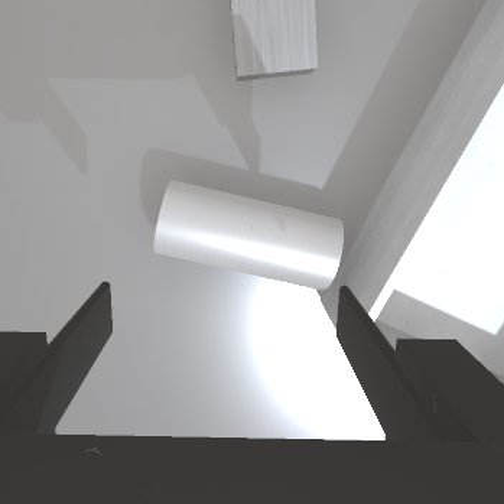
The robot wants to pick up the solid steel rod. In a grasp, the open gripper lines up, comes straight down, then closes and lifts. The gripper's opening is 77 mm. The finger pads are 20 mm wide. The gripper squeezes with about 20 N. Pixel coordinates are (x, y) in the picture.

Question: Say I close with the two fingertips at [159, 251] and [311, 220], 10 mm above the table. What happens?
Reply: A finger hits the solid steel rod on the way in.
